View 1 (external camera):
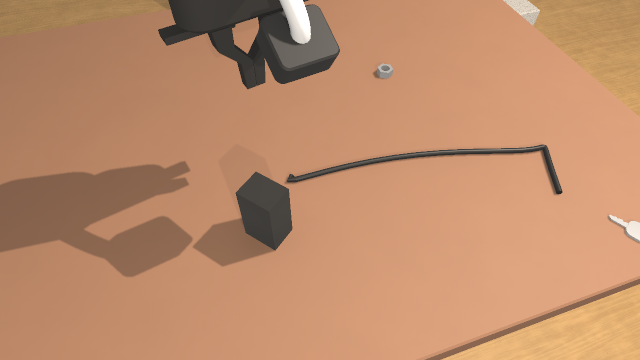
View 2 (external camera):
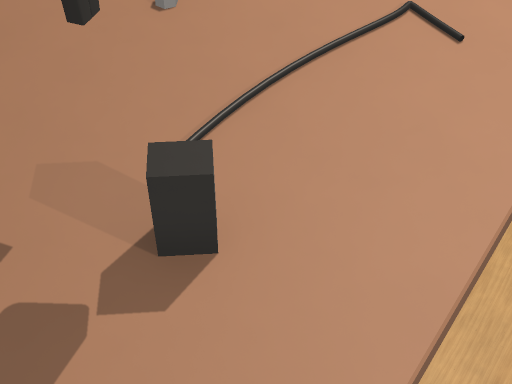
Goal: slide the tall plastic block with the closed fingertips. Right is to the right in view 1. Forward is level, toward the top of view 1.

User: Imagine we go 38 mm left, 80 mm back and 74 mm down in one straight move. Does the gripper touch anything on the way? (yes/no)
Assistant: no
